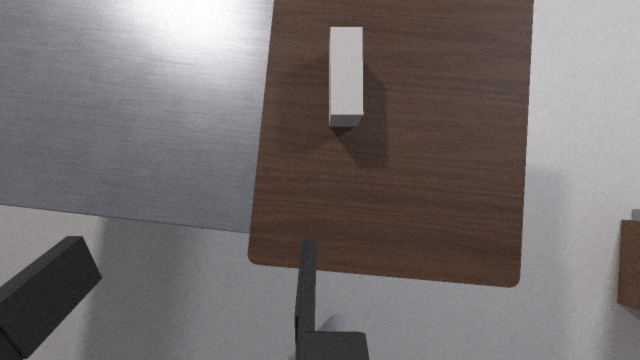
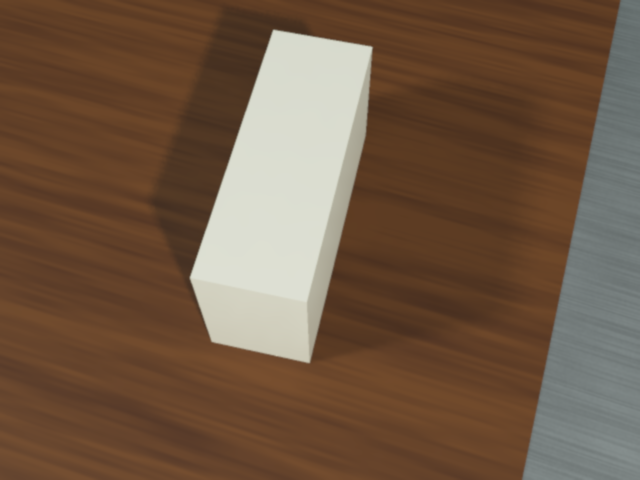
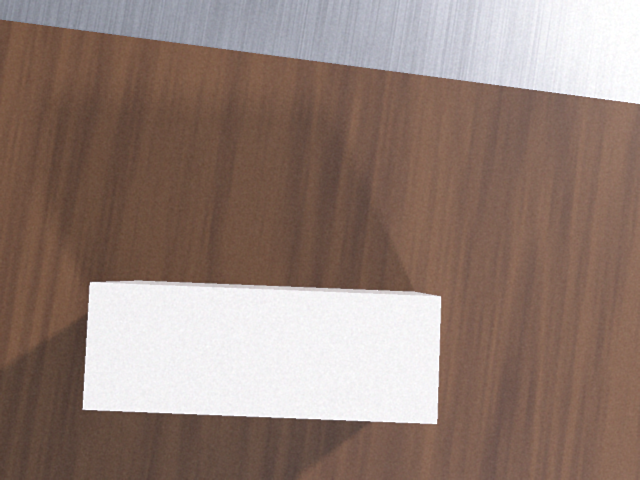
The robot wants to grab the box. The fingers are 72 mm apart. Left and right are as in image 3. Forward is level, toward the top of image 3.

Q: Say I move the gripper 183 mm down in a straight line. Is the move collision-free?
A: Yes.
